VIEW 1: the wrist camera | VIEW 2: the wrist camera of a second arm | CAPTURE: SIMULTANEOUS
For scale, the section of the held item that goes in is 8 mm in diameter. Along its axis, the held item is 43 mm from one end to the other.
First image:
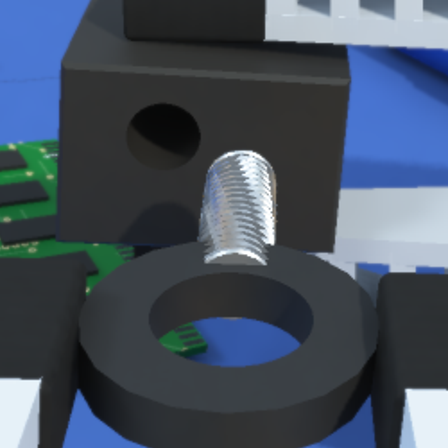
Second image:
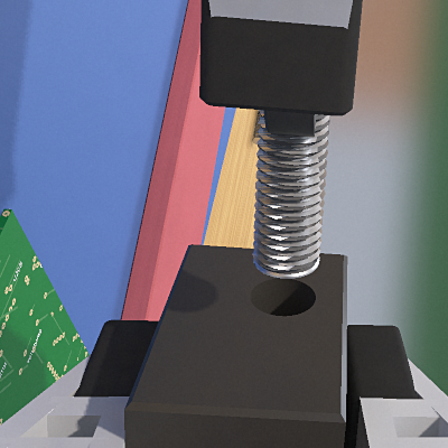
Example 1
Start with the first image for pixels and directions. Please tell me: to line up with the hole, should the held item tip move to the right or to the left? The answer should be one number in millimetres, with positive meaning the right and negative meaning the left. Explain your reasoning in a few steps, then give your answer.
Tip at [241, 180], hole at [163, 137]
Gap along the axis ≈ 11.4 mm
Pushed straight in, it lands at [244, 136]
Its miss has a component of 80.2 px to the right
Scale that way ≈ 8.37 px/mm
Offset = 80.2 / 8.37 = 9.6 mm
=> -9.6
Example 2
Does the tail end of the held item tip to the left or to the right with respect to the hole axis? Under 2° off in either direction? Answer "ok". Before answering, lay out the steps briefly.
Tip at [241, 180]
30 mm back along its center line: [230, 337]
If it were straight, that would be at [228, 336]
The difference has a component of 1.9 px to the right
At about 11.3 px/mm, that's 1.9 / 11.3 = 0.2 mm
Its tail end leans asin(0.2 / 30) = 0° that way
=> ok
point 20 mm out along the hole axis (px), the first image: [144, 218]
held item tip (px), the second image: [286, 261]
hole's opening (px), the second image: [283, 296]
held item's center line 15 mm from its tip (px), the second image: [292, 144]
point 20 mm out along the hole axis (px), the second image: [291, 161]
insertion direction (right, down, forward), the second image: [-0.09, 0.93, 0.35]
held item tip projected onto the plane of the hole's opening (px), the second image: [281, 342]
